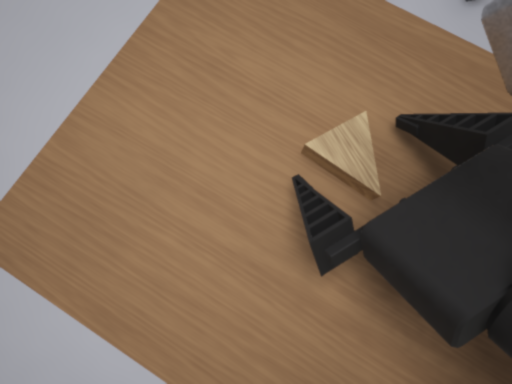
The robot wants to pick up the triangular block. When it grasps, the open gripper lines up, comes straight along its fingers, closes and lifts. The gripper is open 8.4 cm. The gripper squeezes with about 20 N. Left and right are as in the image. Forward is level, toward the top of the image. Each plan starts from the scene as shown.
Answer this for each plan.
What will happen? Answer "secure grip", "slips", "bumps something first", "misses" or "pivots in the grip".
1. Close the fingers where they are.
secure grip
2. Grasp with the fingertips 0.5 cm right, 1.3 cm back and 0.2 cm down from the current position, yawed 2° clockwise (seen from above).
secure grip
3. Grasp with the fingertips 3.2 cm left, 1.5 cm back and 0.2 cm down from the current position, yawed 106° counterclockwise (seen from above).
bumps something first
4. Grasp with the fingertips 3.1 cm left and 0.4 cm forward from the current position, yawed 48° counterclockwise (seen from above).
slips
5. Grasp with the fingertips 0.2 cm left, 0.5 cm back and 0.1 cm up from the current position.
secure grip
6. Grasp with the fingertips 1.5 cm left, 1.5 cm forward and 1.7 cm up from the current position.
misses
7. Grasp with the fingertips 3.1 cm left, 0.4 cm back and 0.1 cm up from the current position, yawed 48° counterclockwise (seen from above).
slips
